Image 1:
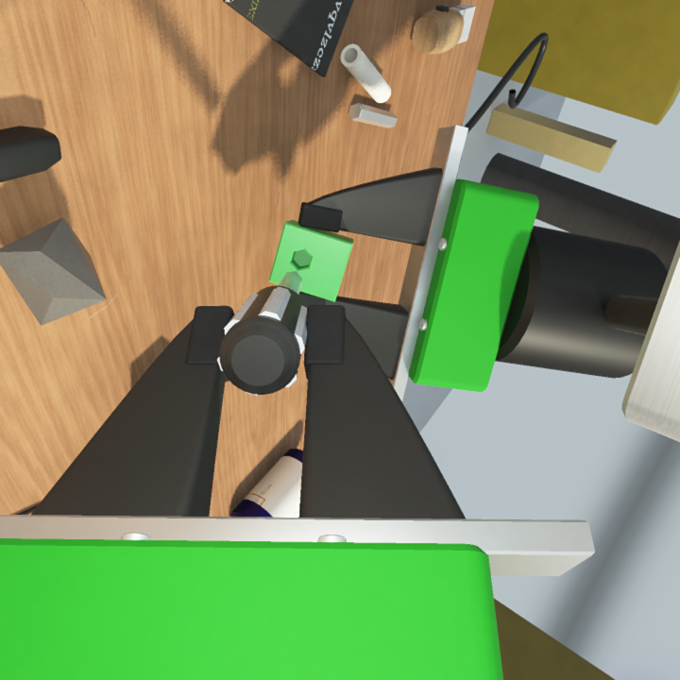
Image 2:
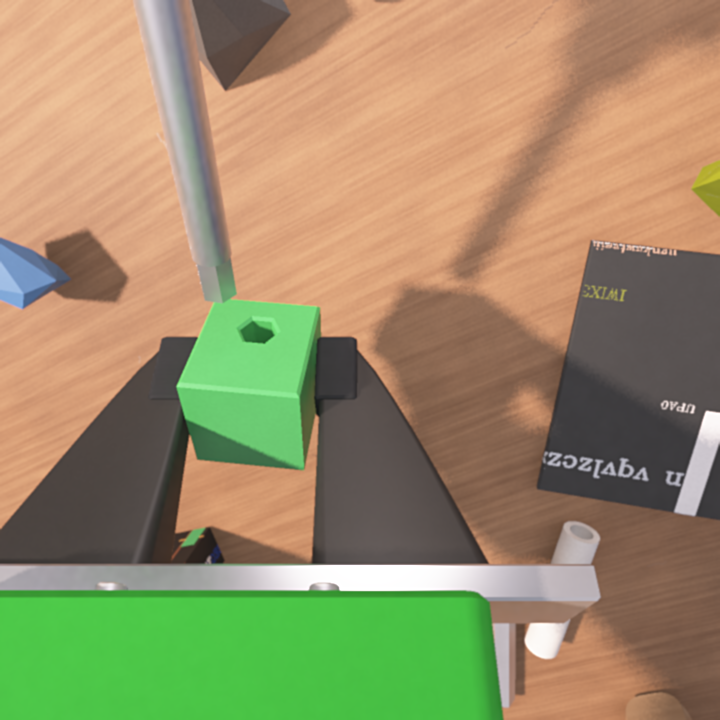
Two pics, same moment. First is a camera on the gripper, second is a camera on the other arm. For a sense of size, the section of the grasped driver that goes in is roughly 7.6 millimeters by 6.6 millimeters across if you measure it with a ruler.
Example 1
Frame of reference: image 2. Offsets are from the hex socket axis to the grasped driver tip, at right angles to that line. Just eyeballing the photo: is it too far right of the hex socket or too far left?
It's too far left.
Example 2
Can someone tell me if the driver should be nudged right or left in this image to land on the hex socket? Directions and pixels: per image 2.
It should be nudged right.
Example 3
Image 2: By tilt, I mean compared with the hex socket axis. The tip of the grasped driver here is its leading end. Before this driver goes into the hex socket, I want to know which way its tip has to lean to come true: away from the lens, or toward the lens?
Toward the lens
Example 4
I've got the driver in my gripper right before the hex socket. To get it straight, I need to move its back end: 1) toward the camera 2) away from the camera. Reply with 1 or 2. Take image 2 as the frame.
2
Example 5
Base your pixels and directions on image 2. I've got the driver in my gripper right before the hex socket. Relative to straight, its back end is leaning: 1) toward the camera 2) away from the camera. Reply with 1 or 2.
1
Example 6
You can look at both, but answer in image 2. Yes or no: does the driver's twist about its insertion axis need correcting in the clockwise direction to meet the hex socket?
No
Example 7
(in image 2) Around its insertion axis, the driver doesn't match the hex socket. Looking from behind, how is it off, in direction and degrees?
Clockwise by 5°
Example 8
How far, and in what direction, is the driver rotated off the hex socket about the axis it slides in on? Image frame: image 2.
5 degrees clockwise
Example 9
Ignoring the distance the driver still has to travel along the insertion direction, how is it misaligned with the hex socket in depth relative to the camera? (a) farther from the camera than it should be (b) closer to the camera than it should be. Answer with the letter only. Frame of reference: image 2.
a
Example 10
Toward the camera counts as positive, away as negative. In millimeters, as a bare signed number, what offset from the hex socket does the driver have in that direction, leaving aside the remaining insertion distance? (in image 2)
-3
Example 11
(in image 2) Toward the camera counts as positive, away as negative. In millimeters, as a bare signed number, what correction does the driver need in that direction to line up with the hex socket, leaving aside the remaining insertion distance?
3
